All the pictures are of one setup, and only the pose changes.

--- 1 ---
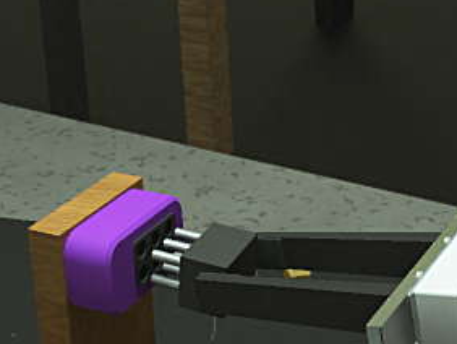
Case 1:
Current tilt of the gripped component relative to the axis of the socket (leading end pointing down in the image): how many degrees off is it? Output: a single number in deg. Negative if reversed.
-2

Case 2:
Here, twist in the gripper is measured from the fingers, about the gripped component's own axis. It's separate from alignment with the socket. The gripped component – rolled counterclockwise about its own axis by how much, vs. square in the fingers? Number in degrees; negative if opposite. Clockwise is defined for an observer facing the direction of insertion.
0

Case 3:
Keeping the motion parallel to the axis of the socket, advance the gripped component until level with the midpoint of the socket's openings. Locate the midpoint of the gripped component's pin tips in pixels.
[154, 252]

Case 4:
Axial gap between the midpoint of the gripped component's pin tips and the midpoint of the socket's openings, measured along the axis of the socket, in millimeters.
5.9 mm

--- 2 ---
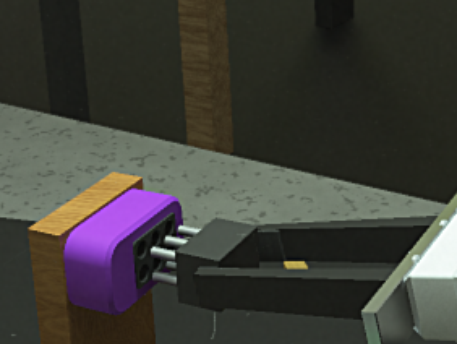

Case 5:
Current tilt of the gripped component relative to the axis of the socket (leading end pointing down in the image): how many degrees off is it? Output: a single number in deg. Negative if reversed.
0

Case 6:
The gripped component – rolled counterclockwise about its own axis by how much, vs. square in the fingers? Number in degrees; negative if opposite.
0

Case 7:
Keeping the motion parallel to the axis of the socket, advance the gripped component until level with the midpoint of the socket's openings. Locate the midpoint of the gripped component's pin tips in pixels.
[156, 250]

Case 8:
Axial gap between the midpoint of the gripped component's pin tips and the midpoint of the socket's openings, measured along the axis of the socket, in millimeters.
5.9 mm

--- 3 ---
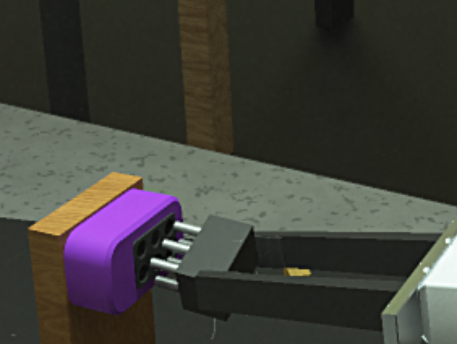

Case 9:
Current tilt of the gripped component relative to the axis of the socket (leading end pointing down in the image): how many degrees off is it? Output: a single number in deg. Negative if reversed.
-2

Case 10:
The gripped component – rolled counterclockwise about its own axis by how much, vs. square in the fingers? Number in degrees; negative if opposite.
+25

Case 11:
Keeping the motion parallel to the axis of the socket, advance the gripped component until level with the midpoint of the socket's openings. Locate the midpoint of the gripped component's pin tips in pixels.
[160, 251]

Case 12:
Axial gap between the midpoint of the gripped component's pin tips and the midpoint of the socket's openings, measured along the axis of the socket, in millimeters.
3.4 mm

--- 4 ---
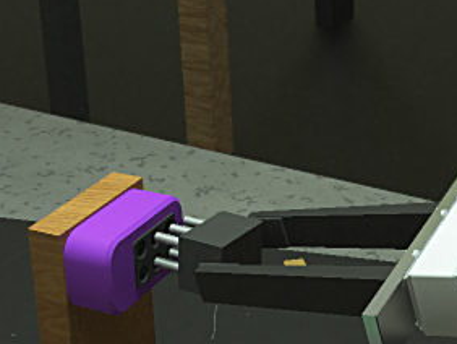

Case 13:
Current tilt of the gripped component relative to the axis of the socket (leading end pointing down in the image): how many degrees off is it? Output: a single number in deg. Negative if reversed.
-3

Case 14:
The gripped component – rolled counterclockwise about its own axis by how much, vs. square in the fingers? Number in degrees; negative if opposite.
-10

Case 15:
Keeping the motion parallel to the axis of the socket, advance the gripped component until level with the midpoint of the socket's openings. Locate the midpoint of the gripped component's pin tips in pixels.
[161, 238]

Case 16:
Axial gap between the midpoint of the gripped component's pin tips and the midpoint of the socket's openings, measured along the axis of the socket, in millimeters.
5.8 mm

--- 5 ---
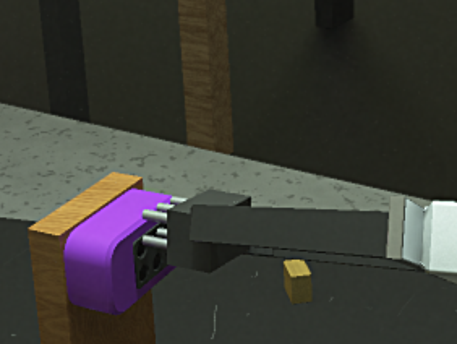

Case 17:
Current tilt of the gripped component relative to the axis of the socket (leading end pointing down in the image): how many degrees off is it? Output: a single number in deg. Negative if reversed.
+1

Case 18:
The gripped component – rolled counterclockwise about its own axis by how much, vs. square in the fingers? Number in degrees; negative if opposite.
+23

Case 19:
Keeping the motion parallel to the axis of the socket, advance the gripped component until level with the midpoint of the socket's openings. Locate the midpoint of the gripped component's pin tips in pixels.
[153, 219]

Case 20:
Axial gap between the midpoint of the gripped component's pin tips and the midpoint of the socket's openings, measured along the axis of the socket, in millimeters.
2.9 mm

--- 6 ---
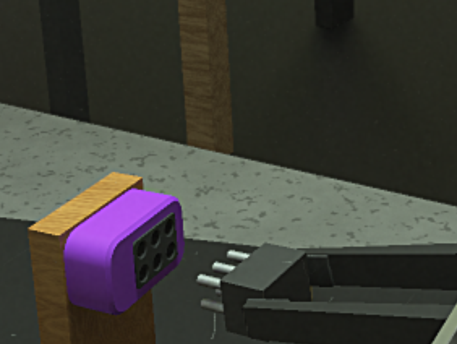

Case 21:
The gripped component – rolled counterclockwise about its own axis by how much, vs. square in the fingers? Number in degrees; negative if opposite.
0

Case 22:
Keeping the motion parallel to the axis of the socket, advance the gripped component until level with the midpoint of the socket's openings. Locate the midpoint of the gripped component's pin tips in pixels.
[160, 266]

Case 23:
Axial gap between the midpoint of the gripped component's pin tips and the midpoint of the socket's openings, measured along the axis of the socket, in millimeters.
30.1 mm

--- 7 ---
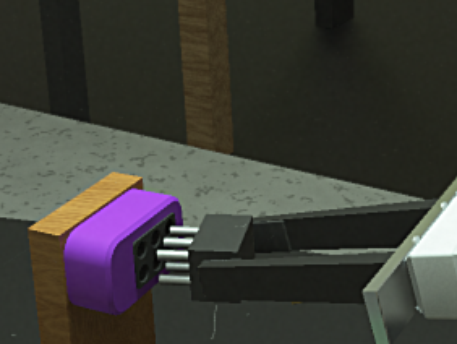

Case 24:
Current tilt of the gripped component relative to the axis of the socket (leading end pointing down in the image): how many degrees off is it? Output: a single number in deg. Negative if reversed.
+9

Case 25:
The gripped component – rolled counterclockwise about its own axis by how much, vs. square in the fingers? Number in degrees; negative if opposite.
0

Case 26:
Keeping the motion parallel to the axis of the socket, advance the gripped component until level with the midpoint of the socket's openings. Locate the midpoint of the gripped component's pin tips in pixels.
[153, 252]

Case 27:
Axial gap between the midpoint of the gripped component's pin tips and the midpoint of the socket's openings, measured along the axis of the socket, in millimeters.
6.6 mm

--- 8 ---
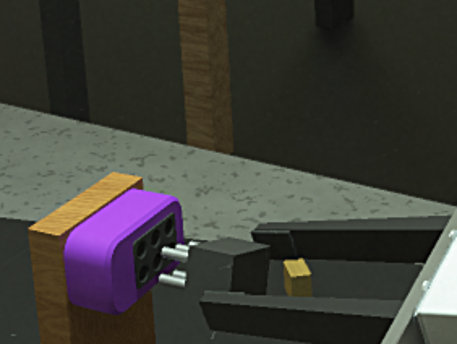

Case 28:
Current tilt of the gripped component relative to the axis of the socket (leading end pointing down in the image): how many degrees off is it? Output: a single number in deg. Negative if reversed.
0

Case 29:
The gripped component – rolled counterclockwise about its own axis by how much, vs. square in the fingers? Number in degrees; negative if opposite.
-29

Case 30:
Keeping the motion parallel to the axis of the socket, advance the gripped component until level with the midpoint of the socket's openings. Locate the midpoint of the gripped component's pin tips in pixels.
[151, 256]

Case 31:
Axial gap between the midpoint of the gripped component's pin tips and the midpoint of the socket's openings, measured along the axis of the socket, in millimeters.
13.6 mm
